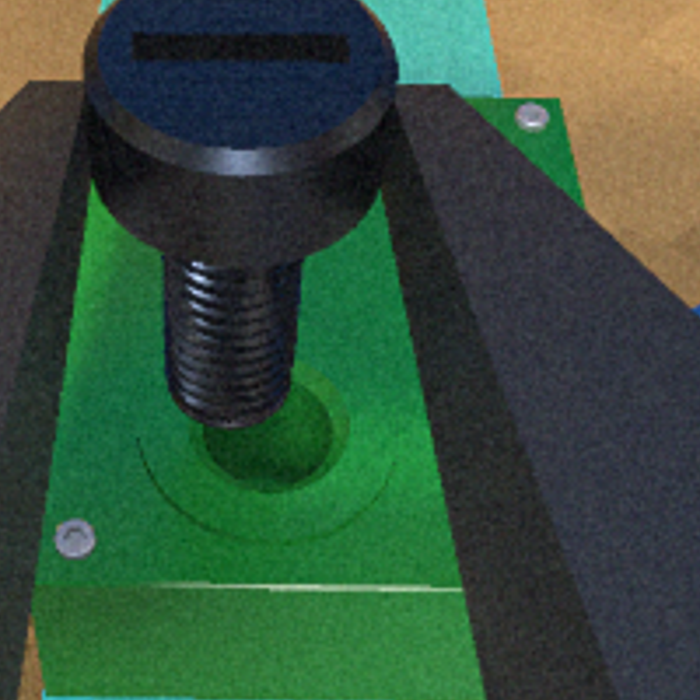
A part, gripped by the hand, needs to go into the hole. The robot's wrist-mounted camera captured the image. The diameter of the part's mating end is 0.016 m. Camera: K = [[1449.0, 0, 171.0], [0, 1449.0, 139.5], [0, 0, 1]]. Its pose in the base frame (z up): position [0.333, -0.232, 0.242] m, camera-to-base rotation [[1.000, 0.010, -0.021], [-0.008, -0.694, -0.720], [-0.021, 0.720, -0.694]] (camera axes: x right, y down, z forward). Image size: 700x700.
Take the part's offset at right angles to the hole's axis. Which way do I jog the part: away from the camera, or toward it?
away
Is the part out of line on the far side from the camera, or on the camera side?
On the camera side, 1.8 mm.
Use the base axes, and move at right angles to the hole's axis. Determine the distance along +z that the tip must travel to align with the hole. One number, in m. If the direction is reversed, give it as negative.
-0.0015
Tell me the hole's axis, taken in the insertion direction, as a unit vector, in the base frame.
[0.00, -1.00, 0.00]
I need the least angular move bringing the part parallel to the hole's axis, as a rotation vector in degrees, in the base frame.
[0, 0, 0]
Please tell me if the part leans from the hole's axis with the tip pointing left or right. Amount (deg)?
0°
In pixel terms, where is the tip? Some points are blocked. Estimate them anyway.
(228, 377)
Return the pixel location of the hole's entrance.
(268, 421)
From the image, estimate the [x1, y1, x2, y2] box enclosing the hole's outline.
[203, 367, 333, 478]
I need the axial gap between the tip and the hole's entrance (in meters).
0.0118 m
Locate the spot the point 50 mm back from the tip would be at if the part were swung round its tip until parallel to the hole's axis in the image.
(238, 83)
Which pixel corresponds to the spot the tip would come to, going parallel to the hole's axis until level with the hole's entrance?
(226, 430)
